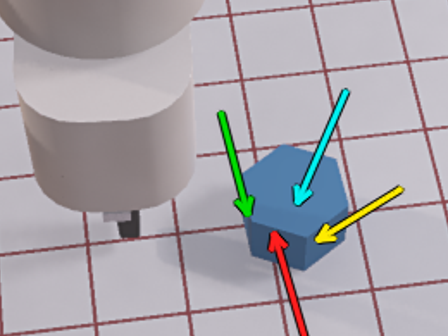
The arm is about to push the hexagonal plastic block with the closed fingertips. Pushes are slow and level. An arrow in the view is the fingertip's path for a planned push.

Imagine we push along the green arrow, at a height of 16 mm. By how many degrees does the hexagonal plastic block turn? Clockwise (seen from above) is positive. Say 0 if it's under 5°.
-37

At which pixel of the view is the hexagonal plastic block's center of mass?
(293, 207)

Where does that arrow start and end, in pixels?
From (221, 113) to (247, 213)
